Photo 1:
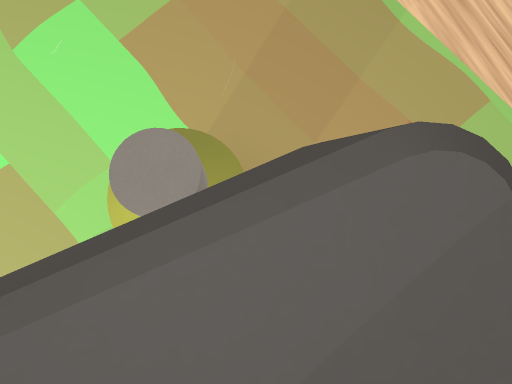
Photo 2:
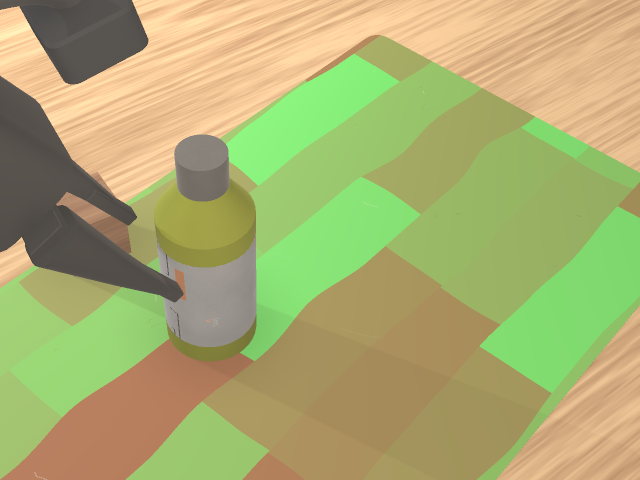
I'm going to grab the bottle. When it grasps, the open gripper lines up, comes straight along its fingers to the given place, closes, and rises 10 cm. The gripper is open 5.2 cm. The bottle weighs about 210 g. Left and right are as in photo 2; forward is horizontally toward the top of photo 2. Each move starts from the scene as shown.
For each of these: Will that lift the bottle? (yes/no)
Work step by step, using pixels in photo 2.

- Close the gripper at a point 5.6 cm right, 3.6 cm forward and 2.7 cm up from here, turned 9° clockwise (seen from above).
Open fingertips: (243, 143) and (273, 205)
Their height above the table: 12.0 cm
Way in: clear.
The fingers overlap it by 3.5 cm from their tips.
They meet a corner or a slope.
That's too steep for friction to hold.
Answer: no

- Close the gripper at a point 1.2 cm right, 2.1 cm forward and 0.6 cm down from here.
Open fingertips: (159, 202) and (197, 262)
Their height above the table: 8.7 cm
Way in: a finger hits the bottle at (187, 250).
Answer: no
